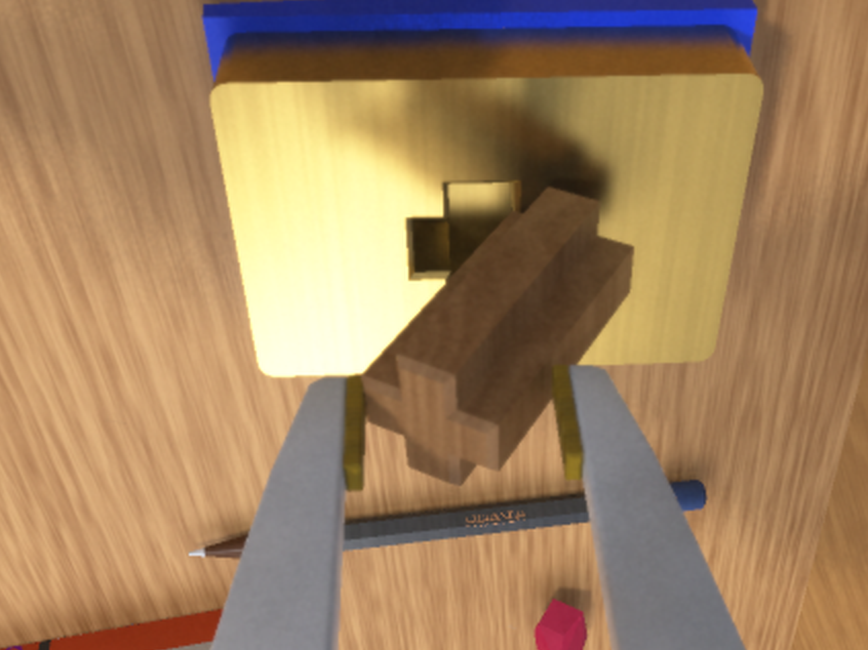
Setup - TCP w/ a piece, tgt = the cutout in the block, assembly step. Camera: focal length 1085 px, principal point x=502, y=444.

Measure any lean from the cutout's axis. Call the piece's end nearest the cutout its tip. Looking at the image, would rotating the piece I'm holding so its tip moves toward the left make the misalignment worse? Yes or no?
No

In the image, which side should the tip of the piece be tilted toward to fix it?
Left

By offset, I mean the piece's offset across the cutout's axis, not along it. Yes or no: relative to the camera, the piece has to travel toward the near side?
No

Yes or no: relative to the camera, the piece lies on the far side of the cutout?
No

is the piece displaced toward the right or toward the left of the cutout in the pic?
toward the right

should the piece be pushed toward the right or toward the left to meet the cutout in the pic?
toward the left
